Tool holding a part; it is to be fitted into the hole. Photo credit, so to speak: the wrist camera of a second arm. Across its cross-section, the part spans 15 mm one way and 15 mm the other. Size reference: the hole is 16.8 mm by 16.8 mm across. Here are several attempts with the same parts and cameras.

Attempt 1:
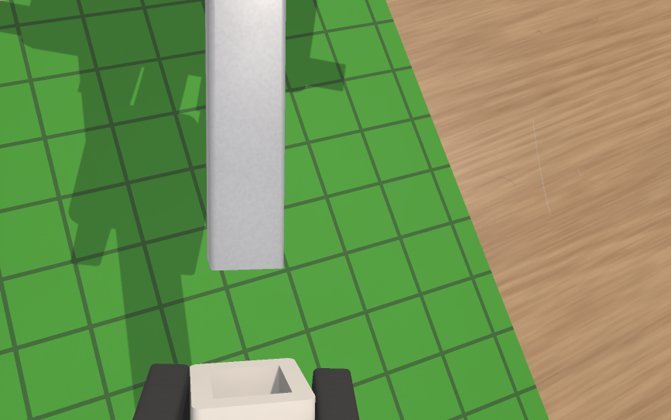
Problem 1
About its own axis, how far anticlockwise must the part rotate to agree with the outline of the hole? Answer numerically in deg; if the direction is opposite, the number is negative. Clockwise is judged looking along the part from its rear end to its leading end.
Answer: -1
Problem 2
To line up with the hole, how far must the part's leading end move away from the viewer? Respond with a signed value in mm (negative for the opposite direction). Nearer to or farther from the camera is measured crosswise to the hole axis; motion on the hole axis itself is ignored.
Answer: +1.3
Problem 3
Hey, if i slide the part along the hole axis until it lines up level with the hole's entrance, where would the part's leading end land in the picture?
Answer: (243, 383)

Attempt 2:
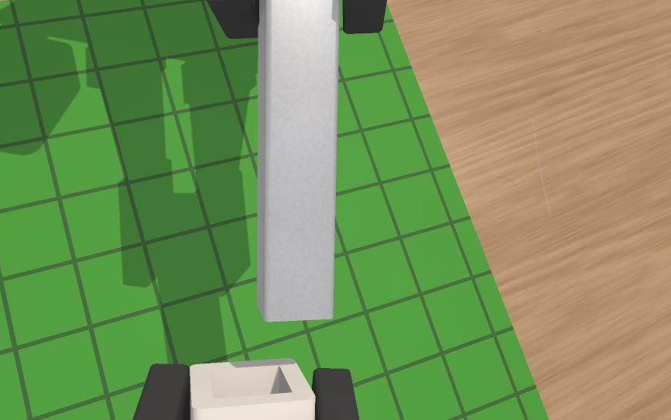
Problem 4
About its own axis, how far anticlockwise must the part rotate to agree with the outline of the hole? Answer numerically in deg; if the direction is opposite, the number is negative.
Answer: +1
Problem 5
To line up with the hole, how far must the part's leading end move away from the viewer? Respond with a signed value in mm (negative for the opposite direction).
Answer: -0.7
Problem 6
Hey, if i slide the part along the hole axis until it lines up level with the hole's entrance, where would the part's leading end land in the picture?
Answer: (292, 378)

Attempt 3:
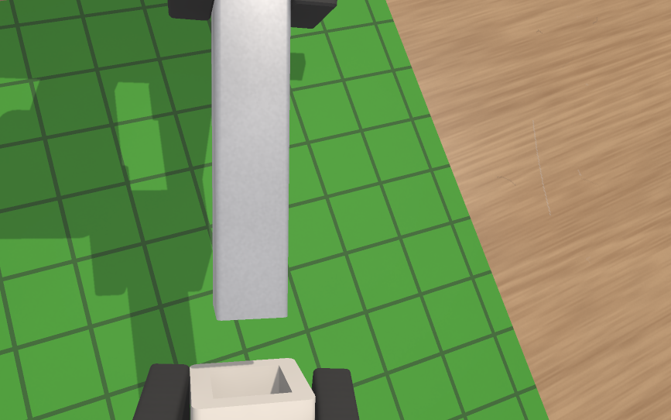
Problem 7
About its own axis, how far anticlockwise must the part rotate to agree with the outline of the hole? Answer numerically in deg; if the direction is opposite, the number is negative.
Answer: 0
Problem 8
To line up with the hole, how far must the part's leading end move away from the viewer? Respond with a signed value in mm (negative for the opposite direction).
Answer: 0.0
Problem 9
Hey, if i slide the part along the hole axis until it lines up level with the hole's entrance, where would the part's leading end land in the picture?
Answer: (248, 380)

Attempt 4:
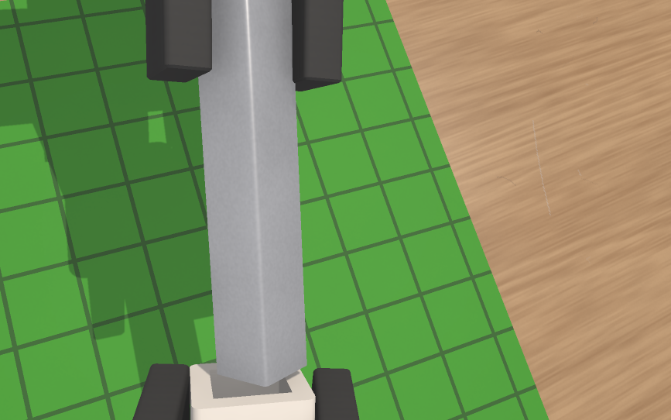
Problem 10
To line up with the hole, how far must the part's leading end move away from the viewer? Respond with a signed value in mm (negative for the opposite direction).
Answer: -0.3
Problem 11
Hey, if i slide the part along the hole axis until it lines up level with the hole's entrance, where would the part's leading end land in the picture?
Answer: (262, 379)

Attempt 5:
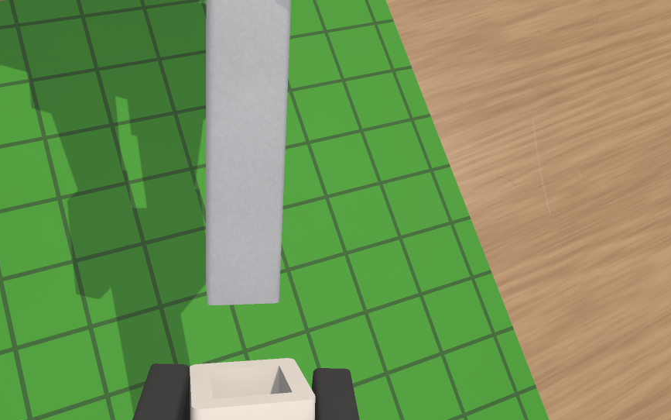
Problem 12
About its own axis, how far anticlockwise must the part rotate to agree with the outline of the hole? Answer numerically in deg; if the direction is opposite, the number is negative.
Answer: +1
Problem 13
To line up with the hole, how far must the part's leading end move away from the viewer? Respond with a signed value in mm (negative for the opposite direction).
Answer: -0.3
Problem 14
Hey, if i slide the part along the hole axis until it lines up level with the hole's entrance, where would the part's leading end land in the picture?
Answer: (241, 380)

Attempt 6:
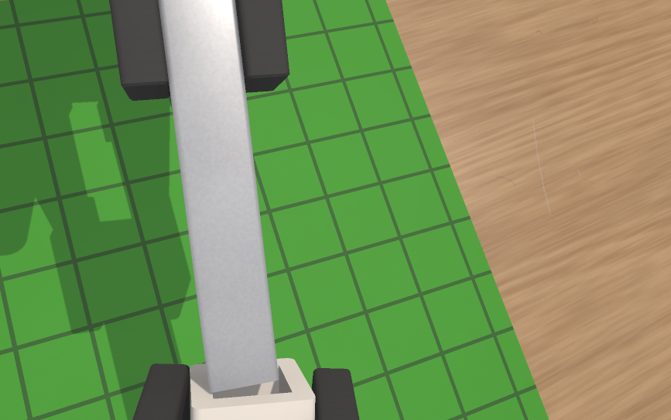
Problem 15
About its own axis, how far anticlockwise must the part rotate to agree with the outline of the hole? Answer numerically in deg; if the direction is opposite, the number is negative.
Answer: +1
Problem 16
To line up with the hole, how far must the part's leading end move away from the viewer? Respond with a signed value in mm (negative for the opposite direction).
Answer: -0.4
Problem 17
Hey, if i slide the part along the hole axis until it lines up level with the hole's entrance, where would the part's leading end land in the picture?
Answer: (241, 380)

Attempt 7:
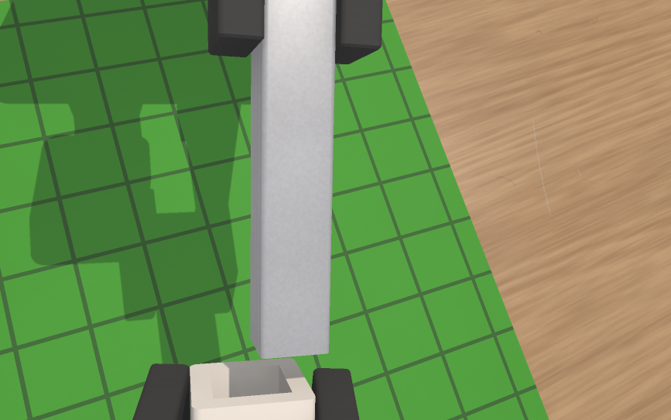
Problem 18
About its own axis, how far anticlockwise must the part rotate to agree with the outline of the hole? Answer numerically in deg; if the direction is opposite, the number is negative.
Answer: -2
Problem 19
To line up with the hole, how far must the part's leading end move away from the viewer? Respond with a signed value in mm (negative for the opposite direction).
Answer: +0.9
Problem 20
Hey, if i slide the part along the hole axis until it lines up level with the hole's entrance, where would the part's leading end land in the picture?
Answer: (287, 381)

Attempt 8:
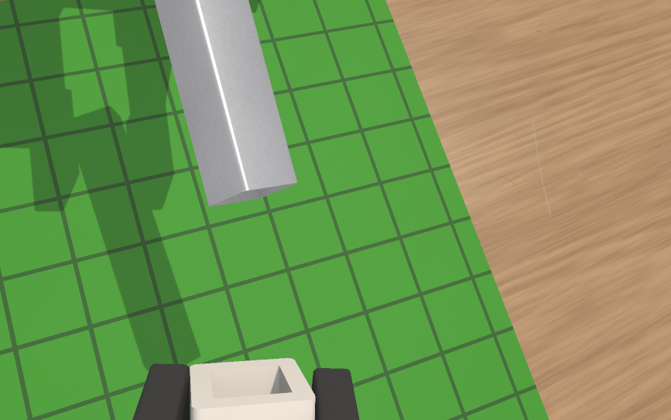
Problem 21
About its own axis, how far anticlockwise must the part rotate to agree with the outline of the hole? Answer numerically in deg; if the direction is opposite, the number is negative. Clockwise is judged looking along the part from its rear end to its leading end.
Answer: -30
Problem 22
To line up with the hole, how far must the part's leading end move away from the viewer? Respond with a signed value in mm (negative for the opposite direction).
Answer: -2.4
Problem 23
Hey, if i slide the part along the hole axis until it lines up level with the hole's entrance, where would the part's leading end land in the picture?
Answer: (252, 376)
